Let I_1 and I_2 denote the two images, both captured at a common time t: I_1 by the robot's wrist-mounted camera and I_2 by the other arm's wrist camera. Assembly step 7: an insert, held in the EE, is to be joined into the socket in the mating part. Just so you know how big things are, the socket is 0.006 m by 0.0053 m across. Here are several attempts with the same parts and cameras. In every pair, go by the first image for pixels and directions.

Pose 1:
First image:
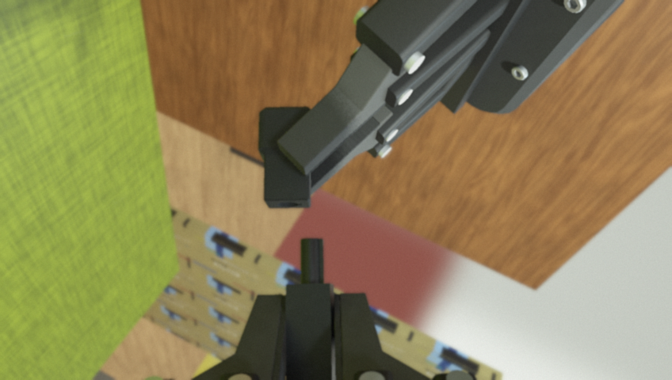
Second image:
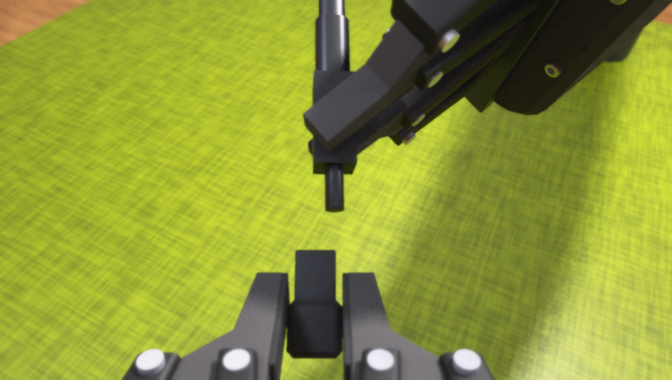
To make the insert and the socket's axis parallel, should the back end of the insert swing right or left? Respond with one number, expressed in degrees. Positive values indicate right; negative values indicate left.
0
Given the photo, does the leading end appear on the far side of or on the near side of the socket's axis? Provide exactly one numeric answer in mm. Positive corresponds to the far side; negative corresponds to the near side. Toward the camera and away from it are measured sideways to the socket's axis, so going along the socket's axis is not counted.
-4.8
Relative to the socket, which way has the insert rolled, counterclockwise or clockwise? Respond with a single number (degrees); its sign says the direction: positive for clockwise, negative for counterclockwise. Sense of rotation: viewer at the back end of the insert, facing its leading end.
-5
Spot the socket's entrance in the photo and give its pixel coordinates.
(287, 204)

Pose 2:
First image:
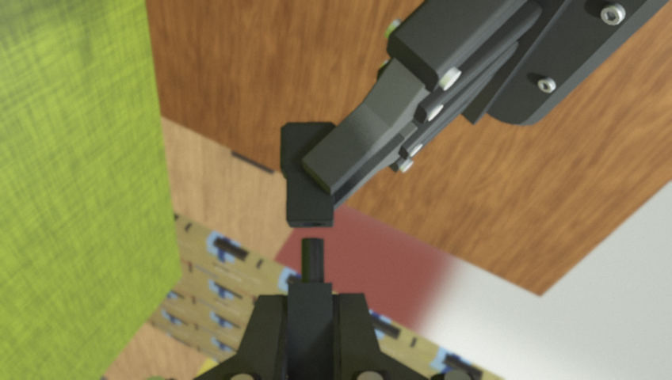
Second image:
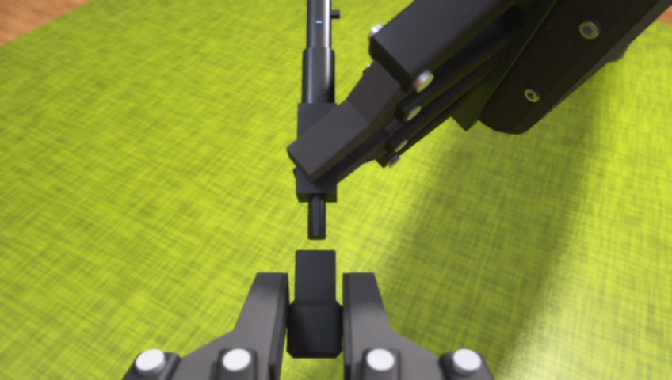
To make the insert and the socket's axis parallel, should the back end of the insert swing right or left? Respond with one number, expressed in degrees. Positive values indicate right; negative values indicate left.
0
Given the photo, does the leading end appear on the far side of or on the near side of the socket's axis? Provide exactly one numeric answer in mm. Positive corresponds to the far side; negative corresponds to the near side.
0.0
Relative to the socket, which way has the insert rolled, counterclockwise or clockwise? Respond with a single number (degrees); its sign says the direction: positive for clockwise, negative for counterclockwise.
0
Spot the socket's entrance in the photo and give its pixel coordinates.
(310, 224)

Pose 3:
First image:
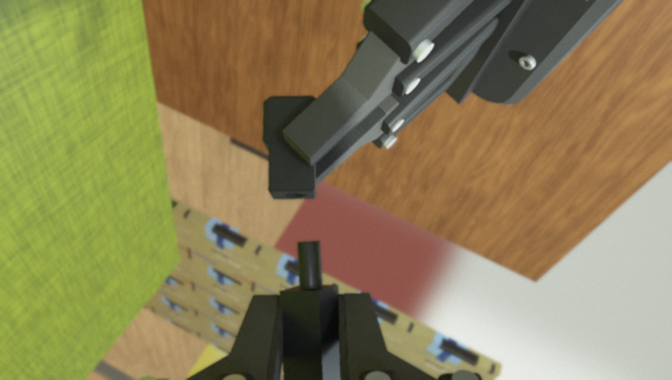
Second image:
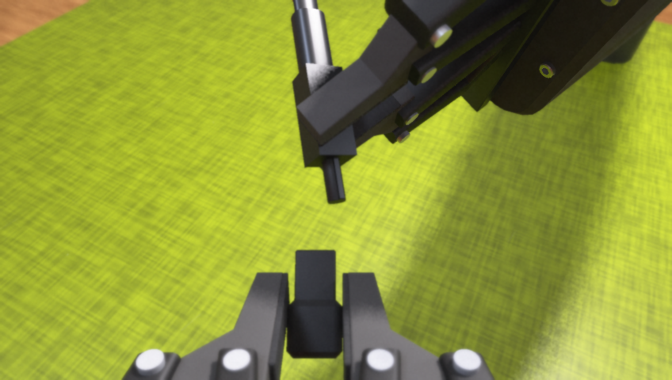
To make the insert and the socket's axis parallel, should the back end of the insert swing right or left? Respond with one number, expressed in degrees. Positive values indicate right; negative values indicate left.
-3
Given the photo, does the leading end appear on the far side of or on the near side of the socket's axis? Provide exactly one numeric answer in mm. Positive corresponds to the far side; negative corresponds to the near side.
-5.2
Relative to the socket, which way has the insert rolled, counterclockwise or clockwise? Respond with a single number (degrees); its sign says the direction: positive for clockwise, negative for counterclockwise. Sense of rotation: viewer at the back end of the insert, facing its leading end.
-26
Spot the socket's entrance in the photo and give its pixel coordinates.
(292, 195)

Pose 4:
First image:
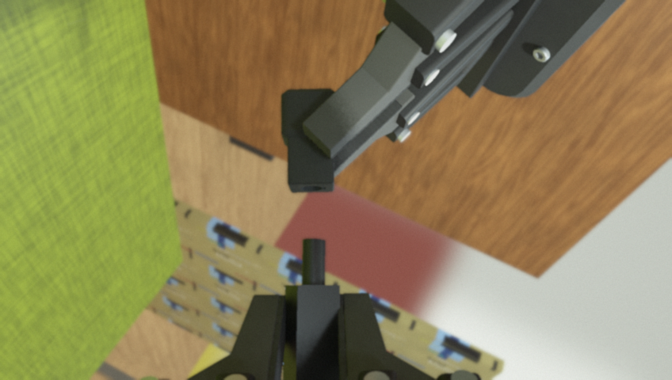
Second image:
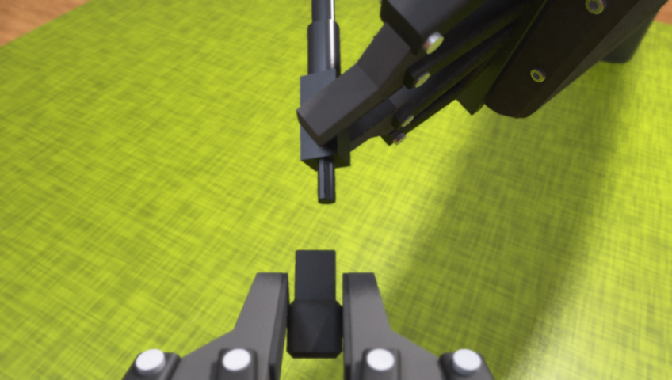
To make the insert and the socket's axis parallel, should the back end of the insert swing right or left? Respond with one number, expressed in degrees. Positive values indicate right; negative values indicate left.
2
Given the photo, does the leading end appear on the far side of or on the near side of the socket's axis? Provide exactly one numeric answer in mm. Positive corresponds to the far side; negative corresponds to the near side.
-2.5
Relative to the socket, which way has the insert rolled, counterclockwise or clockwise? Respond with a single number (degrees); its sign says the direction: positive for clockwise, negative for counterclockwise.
21
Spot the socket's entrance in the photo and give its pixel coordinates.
(311, 188)

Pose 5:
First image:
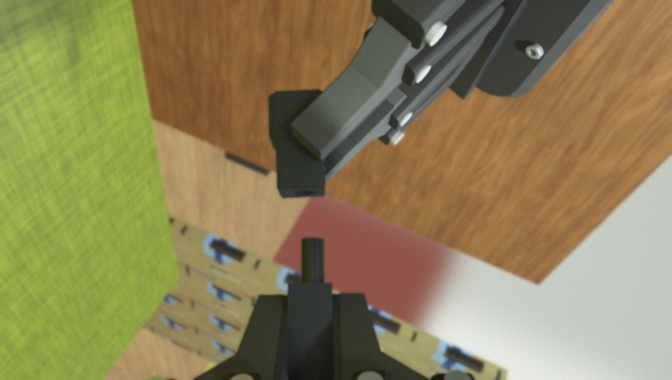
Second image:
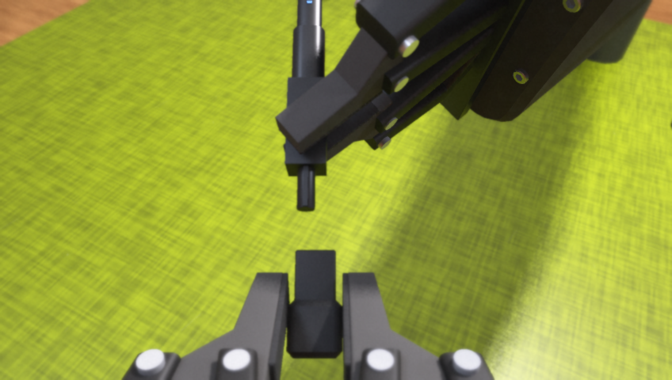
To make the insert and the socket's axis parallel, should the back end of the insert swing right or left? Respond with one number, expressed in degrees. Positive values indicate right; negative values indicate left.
2
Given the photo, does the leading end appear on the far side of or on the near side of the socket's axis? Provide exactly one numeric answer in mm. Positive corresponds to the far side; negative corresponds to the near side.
2.6
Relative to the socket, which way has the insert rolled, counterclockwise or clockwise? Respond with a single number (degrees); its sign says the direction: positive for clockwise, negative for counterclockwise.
0
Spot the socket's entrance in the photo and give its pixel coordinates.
(302, 193)

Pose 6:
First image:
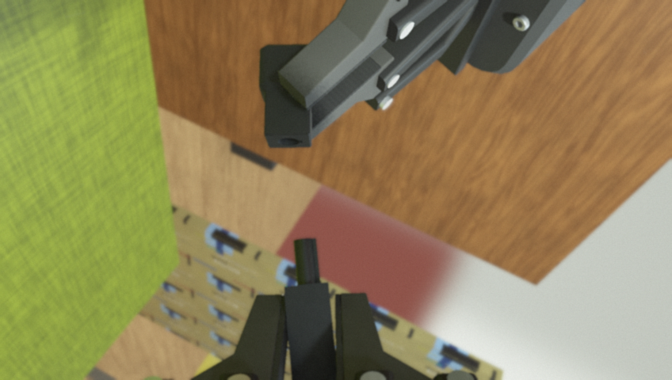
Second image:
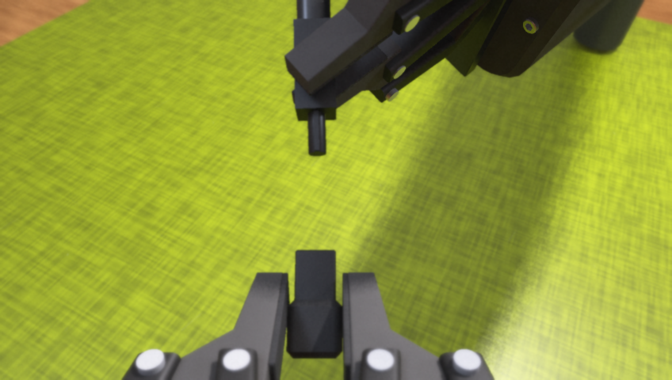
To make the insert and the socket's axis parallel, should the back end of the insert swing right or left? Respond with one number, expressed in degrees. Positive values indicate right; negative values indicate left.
-5
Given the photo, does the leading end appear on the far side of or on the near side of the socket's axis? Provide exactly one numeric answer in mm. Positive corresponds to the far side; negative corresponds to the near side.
-0.4
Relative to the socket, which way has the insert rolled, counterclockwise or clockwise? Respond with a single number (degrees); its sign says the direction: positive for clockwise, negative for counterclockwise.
0
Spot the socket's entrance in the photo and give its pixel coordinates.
(288, 141)
